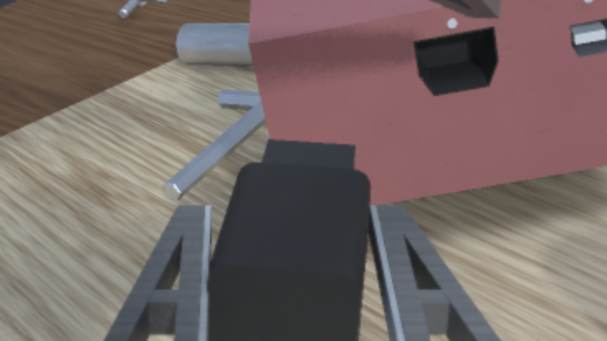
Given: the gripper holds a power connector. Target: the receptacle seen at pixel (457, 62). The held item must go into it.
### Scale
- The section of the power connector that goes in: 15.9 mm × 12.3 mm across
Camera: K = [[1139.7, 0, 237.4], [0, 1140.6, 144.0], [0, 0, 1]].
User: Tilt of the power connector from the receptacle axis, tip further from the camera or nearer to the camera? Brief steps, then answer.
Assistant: Tip at [310, 171]
30 mm back along its center line: [293, 258]
If it were straight, that would be at [316, 259]
The difference has a component of 4.8 px nearer to the camera
At about 5.35 px/mm, that's 4.8 / 5.35 = 0.9 mm
Its tail end leans asin(0.9 / 30) = 2° that way, so its tip points further from the camera
So: further

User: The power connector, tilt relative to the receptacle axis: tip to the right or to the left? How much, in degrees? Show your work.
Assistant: Tip at [310, 171]
30 mm back along its center line: [293, 258]
If it were straight, that would be at [316, 259]
The difference has a component of 21.4 px to the left
At about 6.22 px/mm, that's 21.4 / 6.22 = 3.4 mm
Its tail end leans asin(3.4 / 30) = 7° that way, so its tip points to the right
So: 7 deg right

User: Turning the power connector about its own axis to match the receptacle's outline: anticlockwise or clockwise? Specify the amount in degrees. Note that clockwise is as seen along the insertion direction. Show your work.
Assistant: Across its tip, its midline runs from [267, 168] to [354, 174]
Matched to the receptacle, that would run from [268, 176] to [353, 166]
So it's rolled about 12° clockwise
So: 12 deg anticlockwise
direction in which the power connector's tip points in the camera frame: [0.15, -0.44, 0.88]
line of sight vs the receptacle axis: 24 deg
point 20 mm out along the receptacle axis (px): [472, 102]
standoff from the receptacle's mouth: 39.2 mm
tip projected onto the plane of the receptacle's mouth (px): [305, 85]
